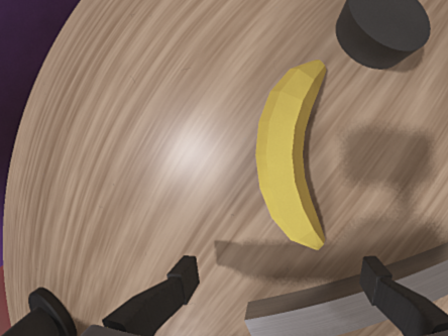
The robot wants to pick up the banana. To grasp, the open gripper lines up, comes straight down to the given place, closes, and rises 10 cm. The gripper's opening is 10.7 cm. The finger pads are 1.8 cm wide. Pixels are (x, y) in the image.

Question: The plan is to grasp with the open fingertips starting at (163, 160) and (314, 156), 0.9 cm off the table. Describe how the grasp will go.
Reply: It's held firmly, and lifts cleanly.
